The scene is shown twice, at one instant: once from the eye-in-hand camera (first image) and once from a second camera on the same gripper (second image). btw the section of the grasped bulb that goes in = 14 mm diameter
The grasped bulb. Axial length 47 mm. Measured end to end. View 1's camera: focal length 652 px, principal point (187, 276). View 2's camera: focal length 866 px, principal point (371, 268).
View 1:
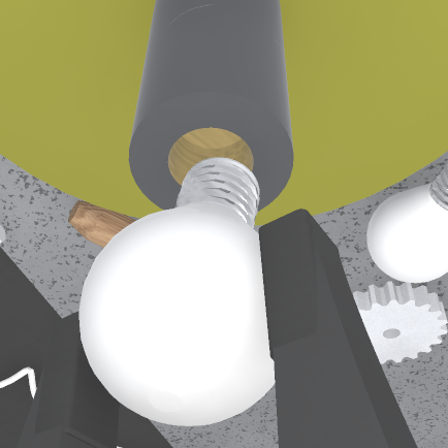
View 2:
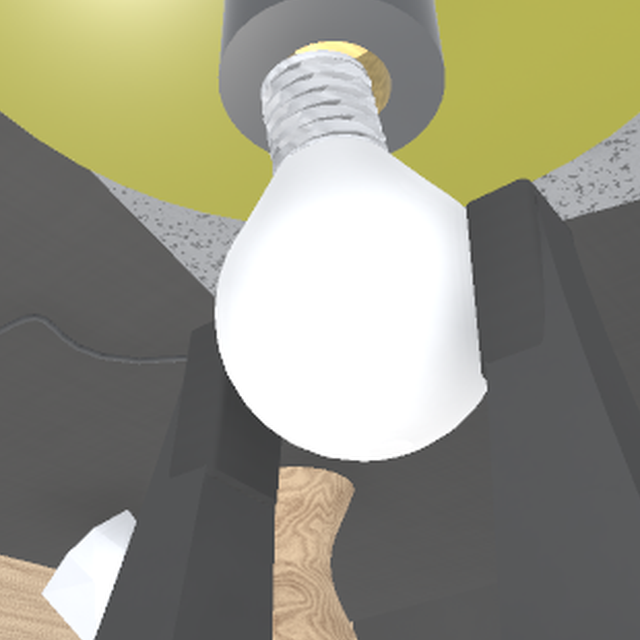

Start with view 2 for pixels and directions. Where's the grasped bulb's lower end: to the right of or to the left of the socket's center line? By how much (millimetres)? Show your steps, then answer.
Leading end at (314, 87), socket at (332, 88)
Gap along the axis ≈ 3.2 mm
Pushed straight in, it lands at (314, 70)
Its miss has a component of 17.7 px to the left
Scale that way ≈ 7.86 px/mm
Offset = 17.7 / 7.86 = 2.3 mm
So: Left, 2.3 mm
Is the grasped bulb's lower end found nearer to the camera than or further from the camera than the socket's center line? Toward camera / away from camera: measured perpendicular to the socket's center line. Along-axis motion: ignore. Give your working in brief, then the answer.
View 2: leading end at (314, 87), socket at (332, 88)
View 1: leading end at (221, 188), socket at (210, 163)
Let g be the gap along the axis, d the offset away from view 2's camera, and s the offset to the right in view 2
s ≈ -2.3 mm
In view 2 it looks -0.2 mm out along the axis: 0.66 g + 0.75 d + 0.01 s = -0.2
In view 1 it looks 4.4 mm out along the axis: 0.63 g - 0.78 d - 0.01 s = 4.4
Solving: g = 3.2 mm, d = -3.0 mm
So: Nearer
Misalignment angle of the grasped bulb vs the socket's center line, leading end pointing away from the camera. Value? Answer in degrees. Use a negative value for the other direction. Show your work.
Leading end at (314, 87)
30 mm back along its center line: (359, 297)
If it were straight, that would be at (318, 284)
The difference has a component of 17.3 px further from the camera
At about 5.51 px/mm, that's 17.3 / 5.51 = 3.1 mm
Its rear end leans asin(3.1 / 30) = 6° that way, so its leading end points nearer to the camera
So: -6
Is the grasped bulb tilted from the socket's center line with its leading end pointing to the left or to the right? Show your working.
Leading end at (314, 87)
30 mm back along its center line: (359, 297)
If it were straight, that would be at (318, 284)
The difference has a component of 40.4 px to the right
At about 9.55 px/mm, that's 40.4 / 9.55 = 4.2 mm
Its rear end leans asin(4.2 / 30) = 8° that way, so its leading end points to the left
So: Left
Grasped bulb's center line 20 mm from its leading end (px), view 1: (202, 261)
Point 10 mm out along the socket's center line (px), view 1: (208, 201)
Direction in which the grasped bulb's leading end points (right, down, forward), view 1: [0.19, -0.66, 0.73]
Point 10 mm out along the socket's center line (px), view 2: (334, 144)
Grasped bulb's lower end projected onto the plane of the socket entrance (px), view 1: (222, 177)
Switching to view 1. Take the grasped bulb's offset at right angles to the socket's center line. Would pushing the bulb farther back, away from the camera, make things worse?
Yes
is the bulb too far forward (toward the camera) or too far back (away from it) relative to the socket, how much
too far back, 3.1 mm
